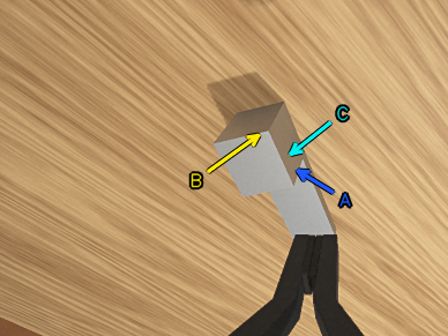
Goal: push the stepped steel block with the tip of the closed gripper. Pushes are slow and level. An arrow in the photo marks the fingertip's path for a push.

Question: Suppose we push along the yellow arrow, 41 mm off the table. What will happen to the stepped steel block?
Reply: It slides, and turns clockwise by about 30° (seen from above).
